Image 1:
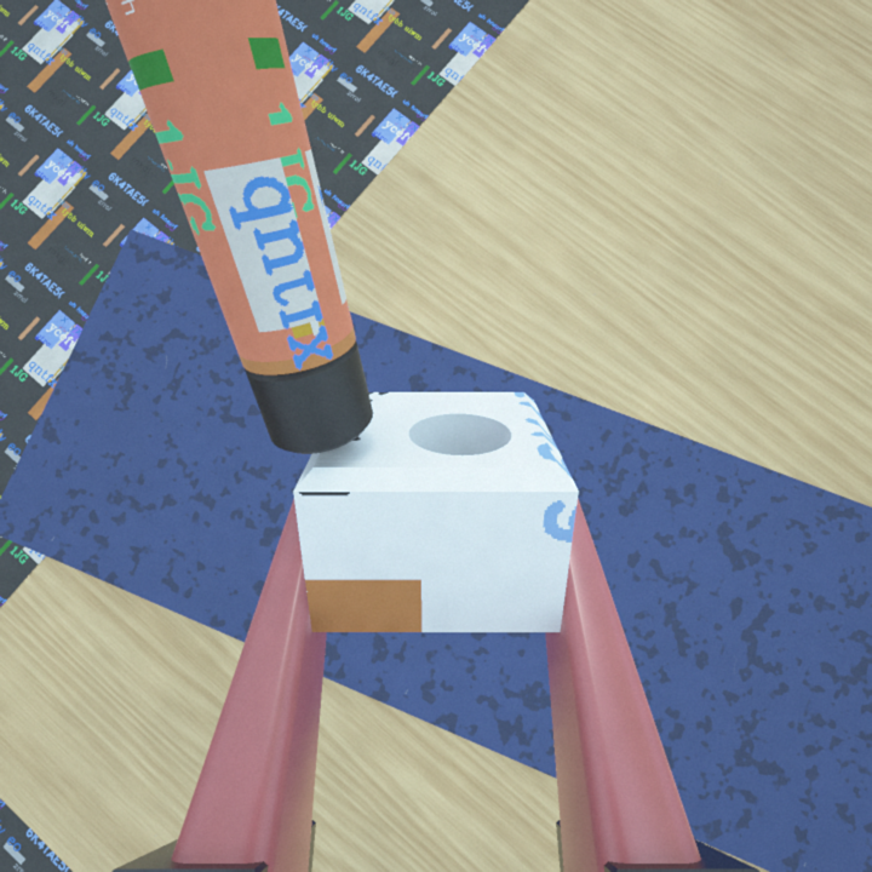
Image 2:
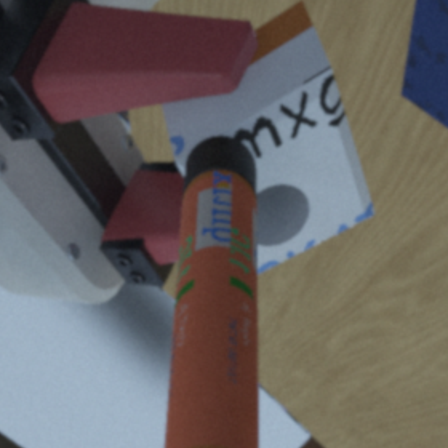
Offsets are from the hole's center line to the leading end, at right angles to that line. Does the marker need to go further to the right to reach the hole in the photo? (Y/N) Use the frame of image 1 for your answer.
Y
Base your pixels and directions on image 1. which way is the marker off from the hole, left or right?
left
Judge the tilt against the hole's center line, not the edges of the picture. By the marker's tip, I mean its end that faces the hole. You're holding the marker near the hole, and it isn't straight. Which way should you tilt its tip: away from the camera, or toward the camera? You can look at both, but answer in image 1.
toward
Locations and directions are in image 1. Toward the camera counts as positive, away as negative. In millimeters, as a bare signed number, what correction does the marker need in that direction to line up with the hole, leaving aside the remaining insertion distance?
-4.0
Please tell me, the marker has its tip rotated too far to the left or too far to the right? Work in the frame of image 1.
Too far to the right.
